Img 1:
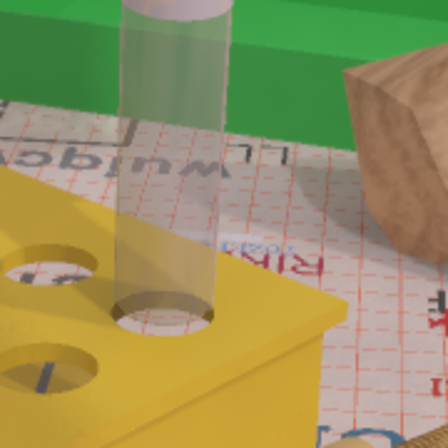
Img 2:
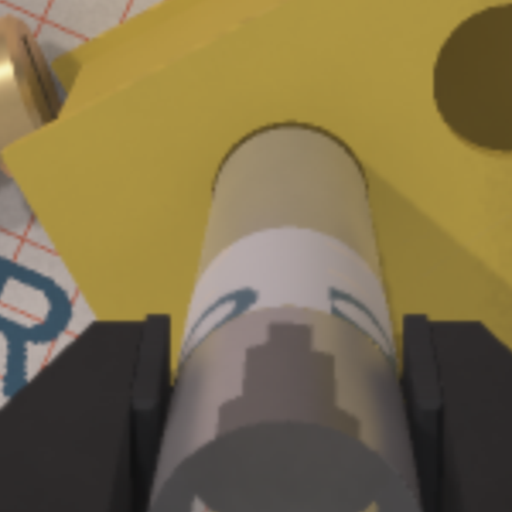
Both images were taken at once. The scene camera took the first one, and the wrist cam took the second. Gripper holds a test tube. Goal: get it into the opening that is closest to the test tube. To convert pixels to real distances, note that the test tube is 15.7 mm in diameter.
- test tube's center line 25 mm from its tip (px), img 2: (289, 255)
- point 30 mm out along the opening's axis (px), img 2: (290, 289)
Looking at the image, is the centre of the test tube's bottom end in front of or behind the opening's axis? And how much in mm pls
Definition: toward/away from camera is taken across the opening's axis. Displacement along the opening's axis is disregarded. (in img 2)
0 mm
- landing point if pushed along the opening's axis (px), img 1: (163, 313)
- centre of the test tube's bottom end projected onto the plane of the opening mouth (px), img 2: (290, 197)
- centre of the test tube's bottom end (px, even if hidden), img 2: (290, 201)
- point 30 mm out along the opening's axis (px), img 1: (165, 133)
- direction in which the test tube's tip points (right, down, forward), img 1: [-0.06, 0.84, 0.54]
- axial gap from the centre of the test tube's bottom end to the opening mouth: 2 mm
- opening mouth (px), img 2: (290, 198)
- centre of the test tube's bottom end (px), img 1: (163, 302)
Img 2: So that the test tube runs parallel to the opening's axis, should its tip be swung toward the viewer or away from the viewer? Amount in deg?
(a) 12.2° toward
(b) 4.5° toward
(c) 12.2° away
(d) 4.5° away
b
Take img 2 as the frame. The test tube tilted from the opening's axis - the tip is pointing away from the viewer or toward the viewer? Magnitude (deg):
away, 4.5°
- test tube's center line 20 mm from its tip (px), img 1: (168, 188)
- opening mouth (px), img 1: (162, 312)
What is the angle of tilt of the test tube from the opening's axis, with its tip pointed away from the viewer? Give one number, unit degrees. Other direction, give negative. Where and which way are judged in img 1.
+4.2
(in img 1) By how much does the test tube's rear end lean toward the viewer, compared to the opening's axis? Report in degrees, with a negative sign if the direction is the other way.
+4.2
